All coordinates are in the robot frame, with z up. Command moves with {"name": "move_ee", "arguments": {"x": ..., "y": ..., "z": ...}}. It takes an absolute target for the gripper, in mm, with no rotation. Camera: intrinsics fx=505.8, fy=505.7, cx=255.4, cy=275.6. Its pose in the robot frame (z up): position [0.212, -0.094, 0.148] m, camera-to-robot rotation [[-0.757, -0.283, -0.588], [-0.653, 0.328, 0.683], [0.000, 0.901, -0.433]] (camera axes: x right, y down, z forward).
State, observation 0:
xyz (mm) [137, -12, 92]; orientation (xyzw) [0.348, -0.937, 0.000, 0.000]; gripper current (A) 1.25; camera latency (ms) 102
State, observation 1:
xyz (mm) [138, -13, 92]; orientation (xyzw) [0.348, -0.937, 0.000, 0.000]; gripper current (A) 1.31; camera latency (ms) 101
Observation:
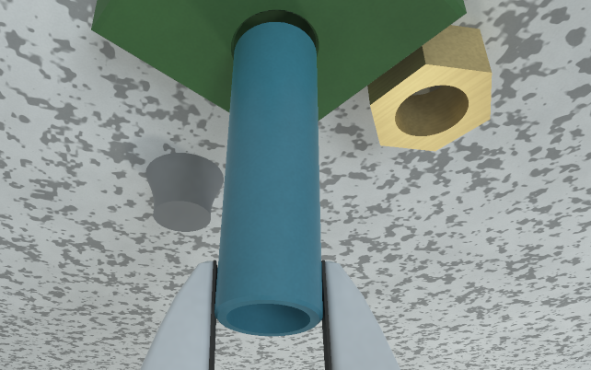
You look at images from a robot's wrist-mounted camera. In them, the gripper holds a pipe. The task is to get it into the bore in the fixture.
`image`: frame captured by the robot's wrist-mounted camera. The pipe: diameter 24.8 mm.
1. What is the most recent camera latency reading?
101 ms
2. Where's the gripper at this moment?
[138, -13, 92]
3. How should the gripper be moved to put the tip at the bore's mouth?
{"name": "move_ee", "arguments": {"x": 138, "y": -13, "z": 88}}
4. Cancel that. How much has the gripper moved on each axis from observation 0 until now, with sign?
[1, -1, 0]
